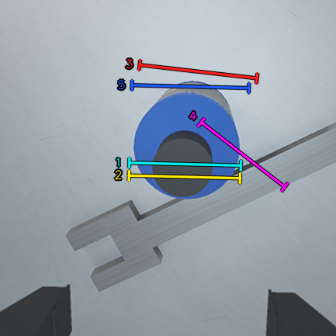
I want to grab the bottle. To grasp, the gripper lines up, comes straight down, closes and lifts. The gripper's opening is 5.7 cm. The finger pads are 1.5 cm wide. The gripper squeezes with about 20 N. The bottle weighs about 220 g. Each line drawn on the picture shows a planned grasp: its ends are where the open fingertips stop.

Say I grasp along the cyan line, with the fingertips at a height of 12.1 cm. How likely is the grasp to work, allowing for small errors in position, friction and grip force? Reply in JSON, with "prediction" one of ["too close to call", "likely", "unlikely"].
{"prediction": "likely"}
